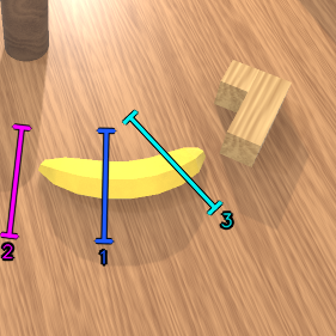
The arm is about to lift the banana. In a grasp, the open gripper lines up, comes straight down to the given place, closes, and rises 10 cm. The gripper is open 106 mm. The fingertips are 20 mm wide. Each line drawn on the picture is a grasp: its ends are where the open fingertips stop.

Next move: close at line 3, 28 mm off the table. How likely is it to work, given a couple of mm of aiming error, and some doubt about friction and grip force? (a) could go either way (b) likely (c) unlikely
c
